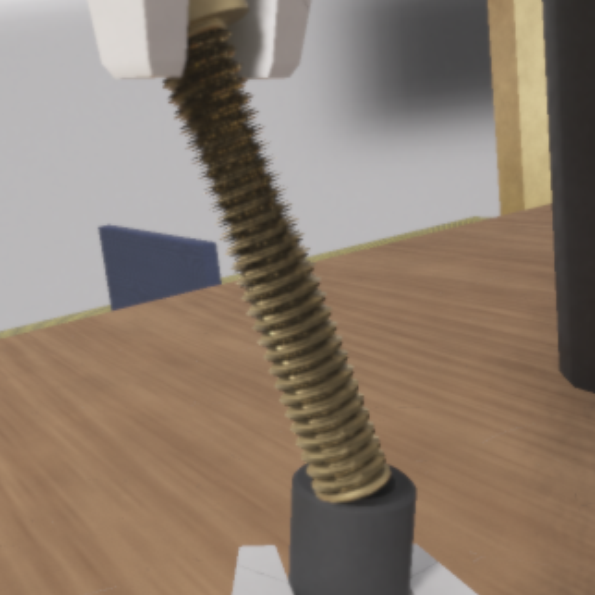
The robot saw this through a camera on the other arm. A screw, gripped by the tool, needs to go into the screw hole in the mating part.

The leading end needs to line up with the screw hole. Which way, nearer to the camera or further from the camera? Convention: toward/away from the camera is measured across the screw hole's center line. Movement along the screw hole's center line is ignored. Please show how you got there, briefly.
Leading end at [353, 484], screw hole at [353, 479]
Gap along the axis ≈ 1.7 mm
Pushed straight in, it lands at [352, 505]
Its miss has a component of 26.2 px nearer to the camera
Scale that way ≈ 5.83 px/mm
Offset = 26.2 / 5.83 = 4.5 mm
So: Further
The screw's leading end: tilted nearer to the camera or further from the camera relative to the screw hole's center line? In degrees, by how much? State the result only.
2° nearer
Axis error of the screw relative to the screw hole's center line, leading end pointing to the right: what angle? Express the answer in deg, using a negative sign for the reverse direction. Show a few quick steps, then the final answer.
Leading end at [353, 484]
30 mm back along its center line: [211, 102]
If it were straight, that would be at [375, 68]
The difference has a component of 163.5 px to the left
At about 14.63 px/mm, that's 163.5 / 14.63 = 11.2 mm
Its rear end leans asin(11.2 / 30) = 22° that way, so its leading end points to the right
So: 22
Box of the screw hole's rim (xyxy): [311, 461, 395, 498]
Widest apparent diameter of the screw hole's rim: 84 px
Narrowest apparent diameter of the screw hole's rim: 36 px
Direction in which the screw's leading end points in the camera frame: [0.36, 0.93, 0.09]
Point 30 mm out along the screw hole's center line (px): [373, 95]
